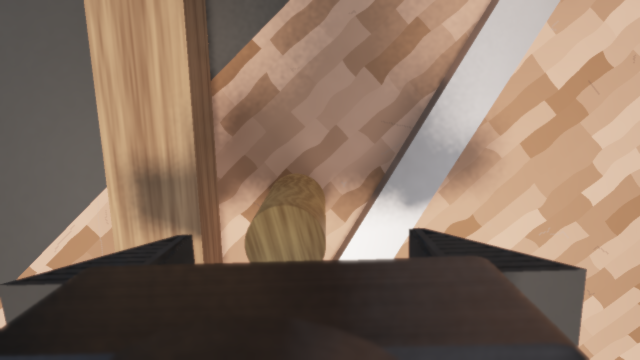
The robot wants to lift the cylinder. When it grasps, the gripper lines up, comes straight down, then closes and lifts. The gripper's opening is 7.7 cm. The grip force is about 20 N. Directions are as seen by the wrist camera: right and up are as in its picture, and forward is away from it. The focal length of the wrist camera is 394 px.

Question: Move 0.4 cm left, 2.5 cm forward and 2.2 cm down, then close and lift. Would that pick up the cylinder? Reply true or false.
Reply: false

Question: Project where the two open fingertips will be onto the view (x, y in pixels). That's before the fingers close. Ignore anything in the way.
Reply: (203, 295) and (384, 290)

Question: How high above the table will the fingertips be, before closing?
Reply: 3.4 cm

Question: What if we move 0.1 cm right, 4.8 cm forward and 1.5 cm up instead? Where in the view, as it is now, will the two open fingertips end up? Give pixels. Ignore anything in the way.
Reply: (228, 206) and (388, 201)

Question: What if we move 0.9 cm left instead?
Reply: (171, 256) and (384, 250)

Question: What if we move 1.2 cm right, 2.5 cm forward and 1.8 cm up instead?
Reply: (242, 203) and (423, 197)

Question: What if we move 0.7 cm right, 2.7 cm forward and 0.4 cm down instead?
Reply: (230, 254) and (409, 248)

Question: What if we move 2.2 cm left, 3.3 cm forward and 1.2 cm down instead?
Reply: (167, 267) and (340, 263)

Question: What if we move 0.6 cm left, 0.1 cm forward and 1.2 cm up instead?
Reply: (180, 223) and (391, 217)
